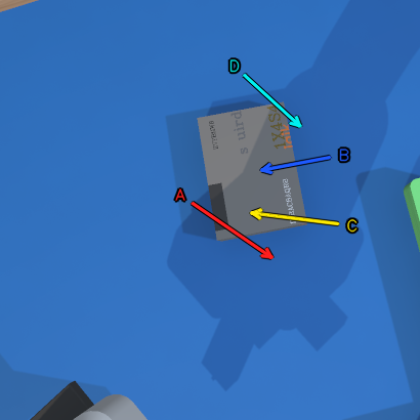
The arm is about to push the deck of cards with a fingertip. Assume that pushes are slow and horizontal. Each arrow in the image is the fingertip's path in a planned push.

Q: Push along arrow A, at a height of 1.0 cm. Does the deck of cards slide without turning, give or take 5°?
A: No.
